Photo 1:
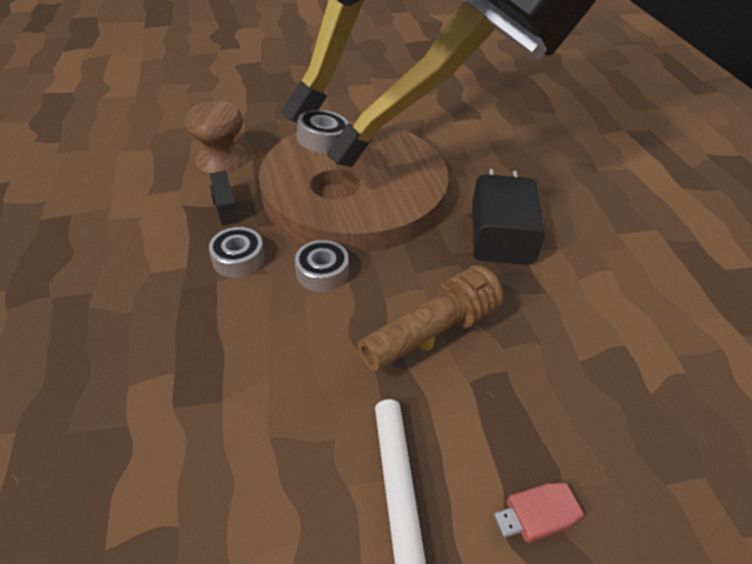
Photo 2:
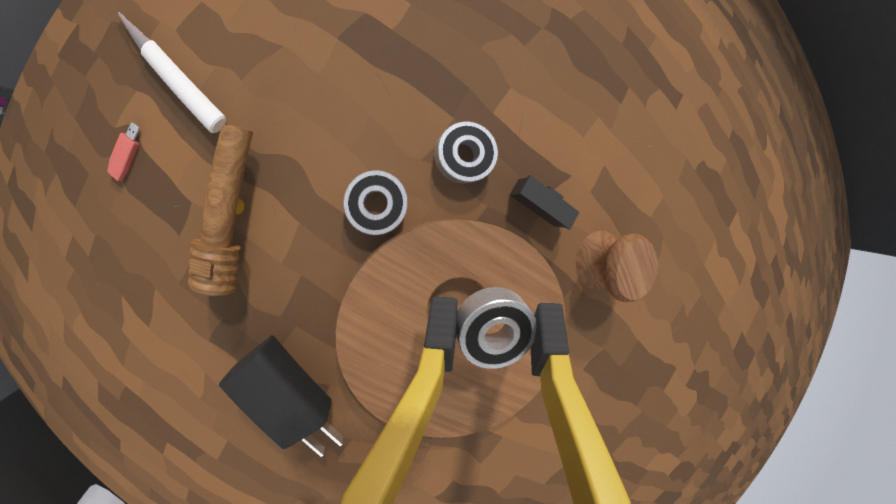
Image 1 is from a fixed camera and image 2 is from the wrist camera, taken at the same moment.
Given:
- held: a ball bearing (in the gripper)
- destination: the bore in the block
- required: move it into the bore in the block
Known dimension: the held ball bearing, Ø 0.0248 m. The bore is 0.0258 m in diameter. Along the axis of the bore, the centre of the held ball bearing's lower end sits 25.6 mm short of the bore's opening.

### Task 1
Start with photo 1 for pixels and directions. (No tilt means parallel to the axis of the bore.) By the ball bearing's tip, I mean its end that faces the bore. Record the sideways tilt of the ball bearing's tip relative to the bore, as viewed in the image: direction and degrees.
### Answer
Left, 9.5°
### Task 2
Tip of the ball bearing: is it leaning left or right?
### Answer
Left.
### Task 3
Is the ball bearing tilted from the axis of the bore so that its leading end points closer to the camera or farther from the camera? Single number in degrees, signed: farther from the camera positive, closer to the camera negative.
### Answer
-3.6
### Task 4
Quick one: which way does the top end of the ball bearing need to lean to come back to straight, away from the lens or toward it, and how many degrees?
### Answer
Toward the lens, 3.6°
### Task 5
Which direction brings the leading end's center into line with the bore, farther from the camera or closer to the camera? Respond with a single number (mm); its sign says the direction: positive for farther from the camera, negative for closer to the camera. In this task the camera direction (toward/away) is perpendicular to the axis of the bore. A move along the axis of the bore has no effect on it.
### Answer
-1.1
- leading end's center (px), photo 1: (321,140)
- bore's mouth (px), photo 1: (335,183)
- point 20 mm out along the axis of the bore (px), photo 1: (334,150)
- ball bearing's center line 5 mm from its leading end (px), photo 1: (322,130)
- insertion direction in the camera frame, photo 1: [-0.02, 0.69, 0.72]
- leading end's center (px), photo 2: (491,321)
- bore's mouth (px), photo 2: (459,309)
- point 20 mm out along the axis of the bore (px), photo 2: (472,326)
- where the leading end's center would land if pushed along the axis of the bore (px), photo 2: (471,300)
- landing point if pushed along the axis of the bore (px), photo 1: (323,182)
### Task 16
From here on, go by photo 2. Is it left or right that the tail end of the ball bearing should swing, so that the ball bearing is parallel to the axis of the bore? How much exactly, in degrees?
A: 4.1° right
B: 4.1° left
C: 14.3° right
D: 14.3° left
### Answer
A
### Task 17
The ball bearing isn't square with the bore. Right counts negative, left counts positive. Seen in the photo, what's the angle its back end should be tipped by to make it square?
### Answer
-4.1°
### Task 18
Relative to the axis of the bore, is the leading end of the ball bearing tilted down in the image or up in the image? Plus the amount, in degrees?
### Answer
up, 9.3°
